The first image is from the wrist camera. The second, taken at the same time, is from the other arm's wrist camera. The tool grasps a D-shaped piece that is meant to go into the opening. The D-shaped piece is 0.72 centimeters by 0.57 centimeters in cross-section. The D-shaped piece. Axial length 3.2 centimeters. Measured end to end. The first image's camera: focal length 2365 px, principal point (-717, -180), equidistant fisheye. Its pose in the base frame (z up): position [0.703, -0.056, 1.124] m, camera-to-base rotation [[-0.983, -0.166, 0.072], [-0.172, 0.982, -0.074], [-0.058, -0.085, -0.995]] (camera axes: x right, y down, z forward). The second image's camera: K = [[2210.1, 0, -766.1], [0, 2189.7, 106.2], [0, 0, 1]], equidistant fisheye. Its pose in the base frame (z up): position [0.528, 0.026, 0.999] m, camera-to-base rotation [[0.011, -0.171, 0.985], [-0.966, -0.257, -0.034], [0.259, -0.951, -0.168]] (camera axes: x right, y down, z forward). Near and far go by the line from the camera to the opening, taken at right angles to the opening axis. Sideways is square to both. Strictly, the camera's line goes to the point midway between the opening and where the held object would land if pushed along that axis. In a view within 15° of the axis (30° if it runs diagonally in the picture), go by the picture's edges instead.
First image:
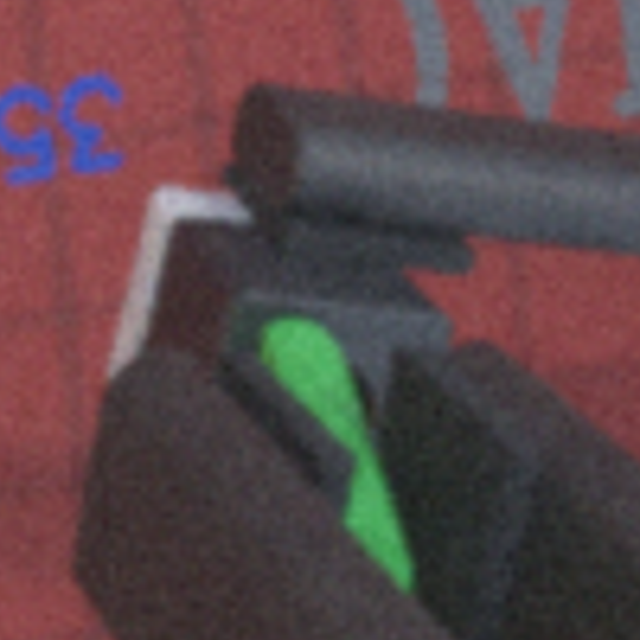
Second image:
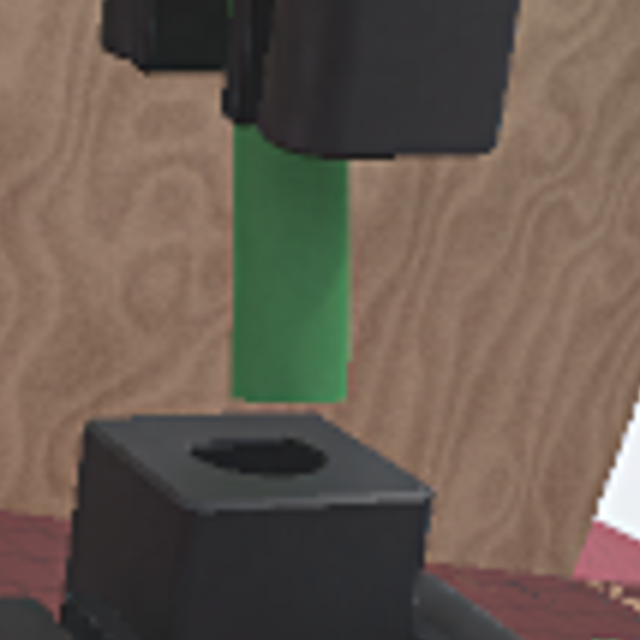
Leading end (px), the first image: (288, 373)
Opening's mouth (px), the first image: (318, 421)
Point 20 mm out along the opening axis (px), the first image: (415, 554)
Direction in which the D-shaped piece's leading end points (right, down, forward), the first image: [0.30, -0.13, 0.94]
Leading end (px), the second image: (288, 397)
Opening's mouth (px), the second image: (256, 453)
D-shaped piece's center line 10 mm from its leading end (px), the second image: (291, 231)
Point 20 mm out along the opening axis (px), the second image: (293, 113)
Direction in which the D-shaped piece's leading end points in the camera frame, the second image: [-0.01, 1.00, -0.04]
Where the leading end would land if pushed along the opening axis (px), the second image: (284, 430)
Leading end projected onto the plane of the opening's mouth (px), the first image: (279, 361)

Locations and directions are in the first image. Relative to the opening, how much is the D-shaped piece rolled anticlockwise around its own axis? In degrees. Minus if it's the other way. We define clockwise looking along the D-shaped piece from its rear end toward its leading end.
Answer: +2.5

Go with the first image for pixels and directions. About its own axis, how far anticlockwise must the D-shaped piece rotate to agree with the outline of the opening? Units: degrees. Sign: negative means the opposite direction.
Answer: -2.5

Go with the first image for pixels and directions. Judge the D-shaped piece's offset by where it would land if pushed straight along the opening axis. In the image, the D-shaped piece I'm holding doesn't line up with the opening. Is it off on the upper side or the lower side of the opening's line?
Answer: upper

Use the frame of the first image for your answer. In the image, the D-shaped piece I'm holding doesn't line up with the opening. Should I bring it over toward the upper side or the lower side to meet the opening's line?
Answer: lower

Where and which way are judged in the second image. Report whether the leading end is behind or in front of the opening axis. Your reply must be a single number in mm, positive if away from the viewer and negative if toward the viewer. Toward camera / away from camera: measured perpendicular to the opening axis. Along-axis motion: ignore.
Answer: +5.3

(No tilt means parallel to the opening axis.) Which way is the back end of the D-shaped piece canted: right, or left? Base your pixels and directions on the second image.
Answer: It's canted left.

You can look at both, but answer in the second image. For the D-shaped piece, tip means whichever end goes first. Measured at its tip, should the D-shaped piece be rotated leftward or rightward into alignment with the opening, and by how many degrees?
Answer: Leftward, 5.8°
